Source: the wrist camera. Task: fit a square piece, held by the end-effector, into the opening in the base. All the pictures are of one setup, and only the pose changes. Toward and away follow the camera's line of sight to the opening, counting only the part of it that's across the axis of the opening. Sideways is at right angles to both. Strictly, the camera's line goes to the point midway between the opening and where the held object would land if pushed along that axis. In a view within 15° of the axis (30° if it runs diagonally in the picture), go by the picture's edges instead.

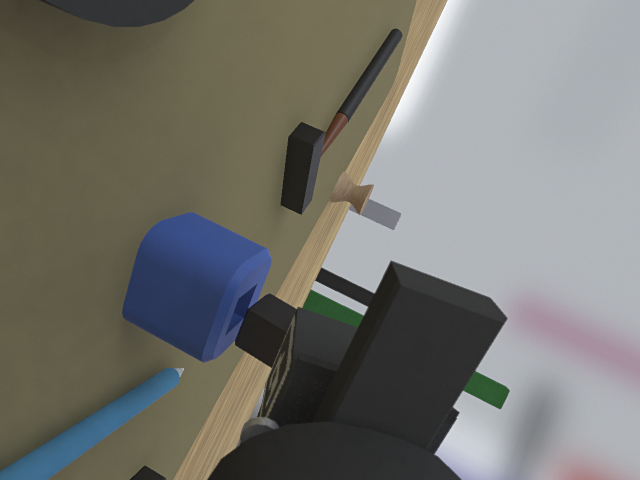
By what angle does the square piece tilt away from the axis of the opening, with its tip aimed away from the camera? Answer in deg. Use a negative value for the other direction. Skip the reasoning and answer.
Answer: 2
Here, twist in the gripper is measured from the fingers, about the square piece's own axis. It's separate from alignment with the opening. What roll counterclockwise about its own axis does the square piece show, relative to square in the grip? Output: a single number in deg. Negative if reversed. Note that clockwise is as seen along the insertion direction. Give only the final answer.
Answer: 3
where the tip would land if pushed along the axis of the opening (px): (239,311)
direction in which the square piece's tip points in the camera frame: [-0.86, -0.46, 0.20]

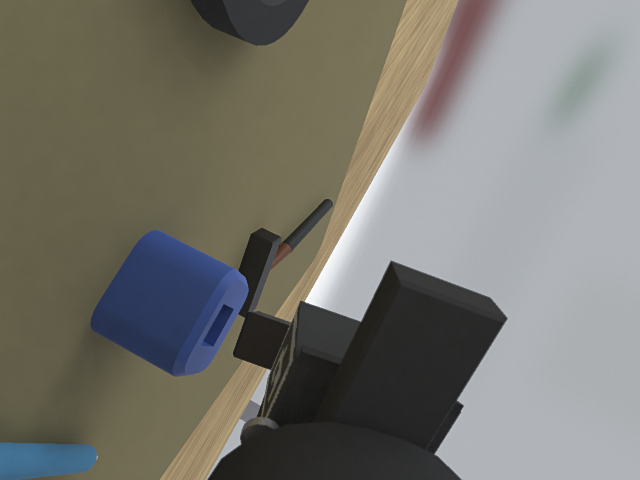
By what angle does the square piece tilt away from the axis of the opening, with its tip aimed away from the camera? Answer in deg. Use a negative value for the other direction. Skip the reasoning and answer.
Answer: 0
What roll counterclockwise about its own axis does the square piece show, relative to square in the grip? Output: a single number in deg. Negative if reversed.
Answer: -25
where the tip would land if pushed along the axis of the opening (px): (218,318)
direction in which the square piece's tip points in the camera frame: [-0.95, -0.31, 0.10]

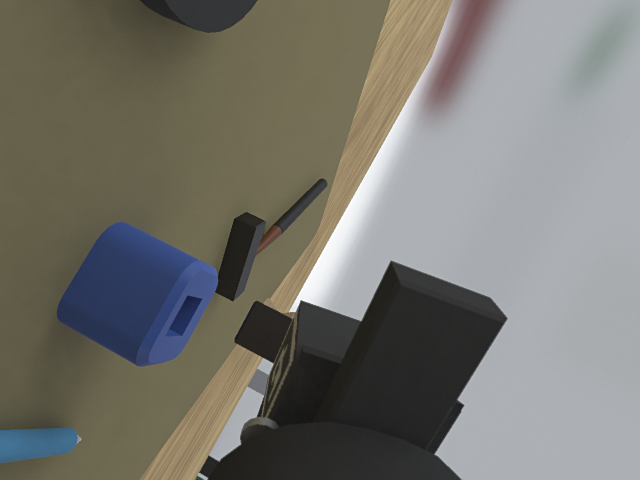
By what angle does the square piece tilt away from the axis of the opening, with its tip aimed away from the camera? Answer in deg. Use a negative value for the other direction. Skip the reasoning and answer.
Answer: 0
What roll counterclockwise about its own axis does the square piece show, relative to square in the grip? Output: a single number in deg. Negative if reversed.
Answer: -30
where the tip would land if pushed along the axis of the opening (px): (192,292)
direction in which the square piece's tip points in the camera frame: [-0.89, -0.43, 0.15]

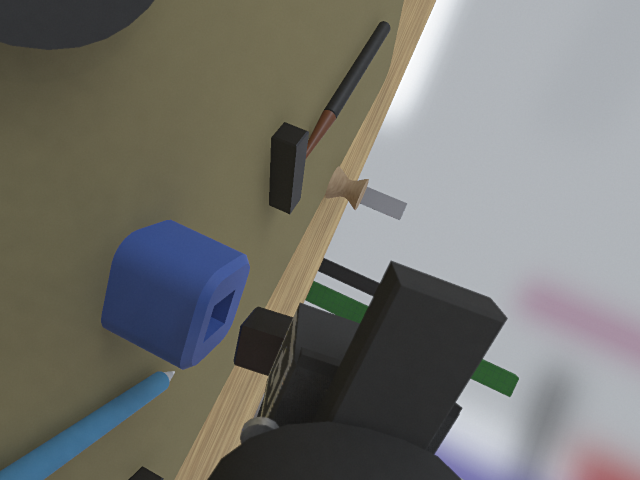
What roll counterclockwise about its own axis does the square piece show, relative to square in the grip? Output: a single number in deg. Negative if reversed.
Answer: 0
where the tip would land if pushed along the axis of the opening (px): (214,319)
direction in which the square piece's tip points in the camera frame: [-0.96, -0.27, 0.12]

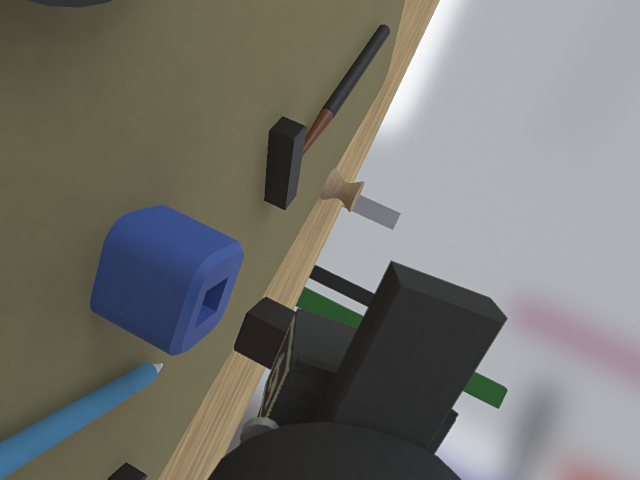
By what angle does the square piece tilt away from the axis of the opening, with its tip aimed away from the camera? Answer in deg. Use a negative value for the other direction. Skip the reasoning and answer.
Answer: 0
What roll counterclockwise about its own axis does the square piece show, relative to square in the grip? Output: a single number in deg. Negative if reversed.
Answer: 0
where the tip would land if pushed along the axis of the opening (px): (211,302)
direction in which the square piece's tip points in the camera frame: [-0.89, -0.43, 0.15]

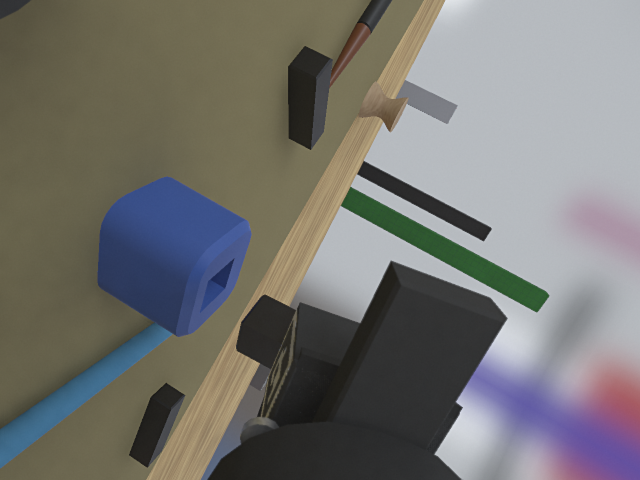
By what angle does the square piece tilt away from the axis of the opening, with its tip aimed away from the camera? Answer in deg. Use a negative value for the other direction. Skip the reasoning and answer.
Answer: 2
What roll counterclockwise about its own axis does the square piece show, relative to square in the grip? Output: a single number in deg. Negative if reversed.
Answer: 20
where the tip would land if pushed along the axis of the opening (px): (213,299)
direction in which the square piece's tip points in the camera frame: [-0.89, -0.43, 0.15]

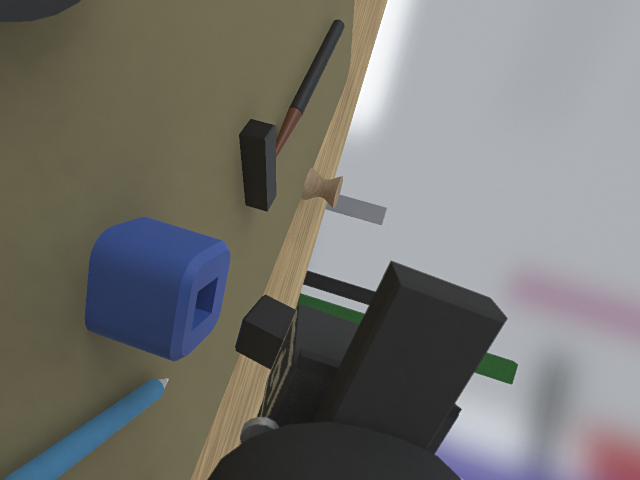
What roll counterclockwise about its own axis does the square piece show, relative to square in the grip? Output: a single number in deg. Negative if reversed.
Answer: 14
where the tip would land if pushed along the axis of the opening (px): (202,305)
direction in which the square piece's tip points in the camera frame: [-0.89, -0.43, 0.15]

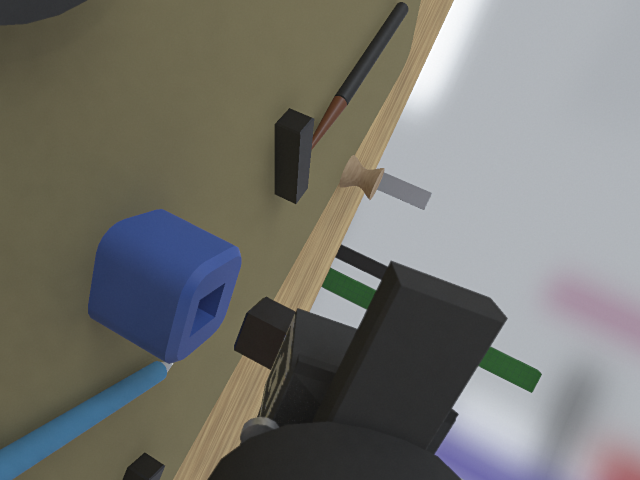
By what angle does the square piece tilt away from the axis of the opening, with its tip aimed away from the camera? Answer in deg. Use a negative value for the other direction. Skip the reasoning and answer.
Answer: -3
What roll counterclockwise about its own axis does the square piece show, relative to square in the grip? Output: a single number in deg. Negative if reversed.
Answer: 0
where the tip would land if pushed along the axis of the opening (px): (214,302)
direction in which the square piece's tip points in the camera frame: [-0.89, -0.43, 0.15]
